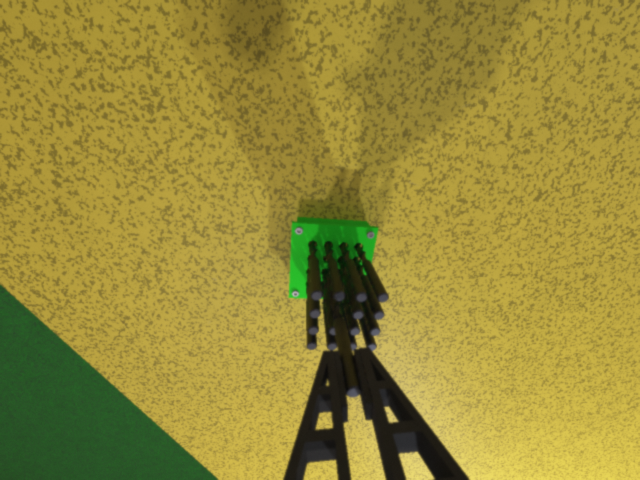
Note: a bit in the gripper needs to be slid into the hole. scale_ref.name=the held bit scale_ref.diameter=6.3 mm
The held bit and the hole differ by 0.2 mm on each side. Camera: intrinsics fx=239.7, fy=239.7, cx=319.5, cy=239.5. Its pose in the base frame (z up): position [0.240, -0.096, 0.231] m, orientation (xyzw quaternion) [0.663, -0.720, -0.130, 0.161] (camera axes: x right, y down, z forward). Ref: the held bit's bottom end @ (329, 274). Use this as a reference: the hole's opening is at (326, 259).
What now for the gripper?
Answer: It's lined up and straight, so push it straight in.
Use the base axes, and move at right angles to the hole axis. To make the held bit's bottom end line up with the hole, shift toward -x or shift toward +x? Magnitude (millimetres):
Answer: 0.0 mm
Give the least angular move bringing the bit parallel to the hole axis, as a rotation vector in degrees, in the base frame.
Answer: [-1, 0, 0]
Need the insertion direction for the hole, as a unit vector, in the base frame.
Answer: [0.00, 0.00, -1.00]
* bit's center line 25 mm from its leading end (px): (333, 296)
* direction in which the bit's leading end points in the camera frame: [-0.07, -0.39, 0.92]
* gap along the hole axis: 22.3 mm
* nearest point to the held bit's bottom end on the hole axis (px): (329, 274)
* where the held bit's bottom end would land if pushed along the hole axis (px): (326, 259)
